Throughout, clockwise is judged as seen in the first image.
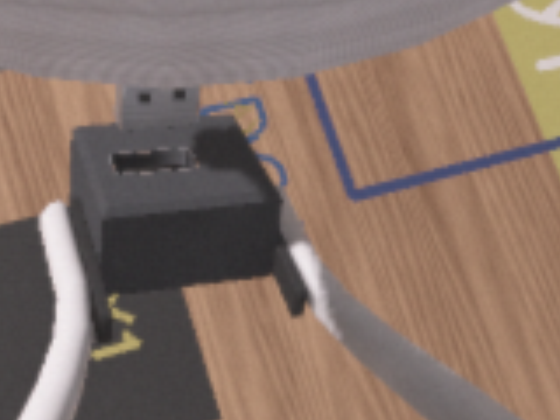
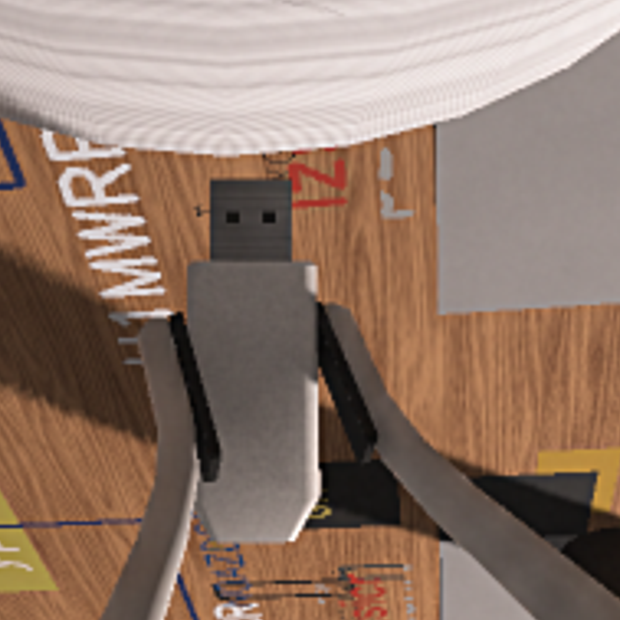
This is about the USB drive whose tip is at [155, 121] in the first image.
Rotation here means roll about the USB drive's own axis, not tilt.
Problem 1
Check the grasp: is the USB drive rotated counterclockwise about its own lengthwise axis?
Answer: Yes
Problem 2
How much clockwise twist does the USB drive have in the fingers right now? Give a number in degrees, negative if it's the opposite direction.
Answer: -14.8
